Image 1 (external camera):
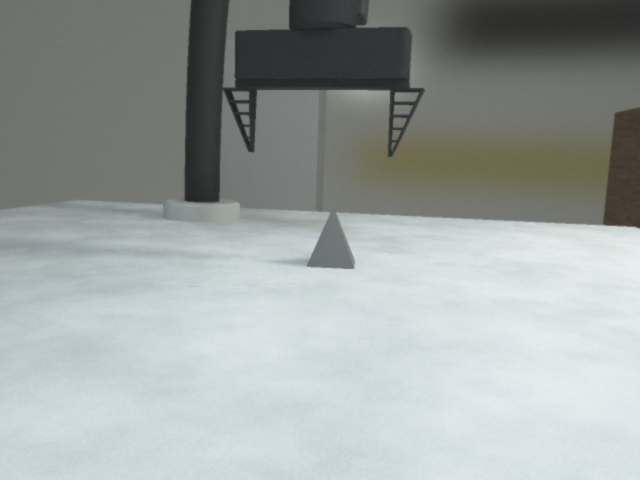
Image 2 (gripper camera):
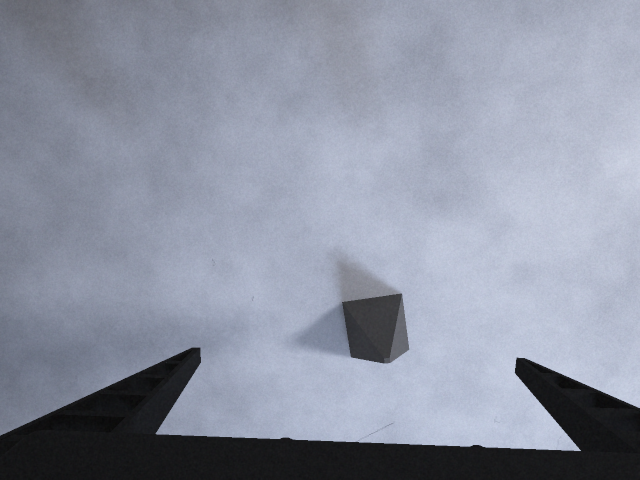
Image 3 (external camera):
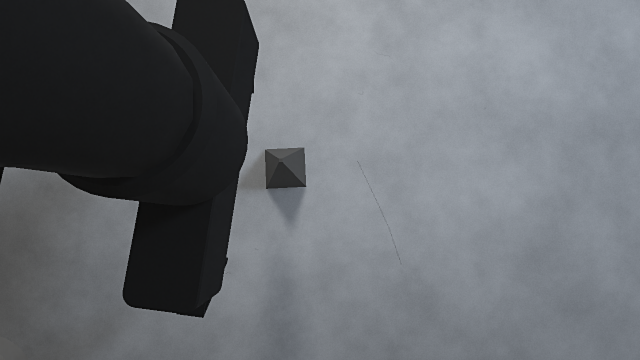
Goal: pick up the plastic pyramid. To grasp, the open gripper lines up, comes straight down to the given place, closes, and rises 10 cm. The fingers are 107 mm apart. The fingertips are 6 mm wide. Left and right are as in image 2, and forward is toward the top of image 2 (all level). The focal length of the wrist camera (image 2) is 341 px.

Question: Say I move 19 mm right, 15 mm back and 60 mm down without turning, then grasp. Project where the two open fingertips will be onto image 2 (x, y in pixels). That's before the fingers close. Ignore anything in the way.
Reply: (280, 325) and (487, 331)

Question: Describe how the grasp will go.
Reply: It's held firmly, and lifts cleanly.

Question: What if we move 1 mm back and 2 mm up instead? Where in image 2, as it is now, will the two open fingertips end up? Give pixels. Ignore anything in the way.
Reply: (198, 359) and (518, 370)

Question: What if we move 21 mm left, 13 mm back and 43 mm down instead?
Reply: (193, 335) and (419, 342)

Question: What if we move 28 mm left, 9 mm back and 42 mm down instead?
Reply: (177, 327) and (405, 334)
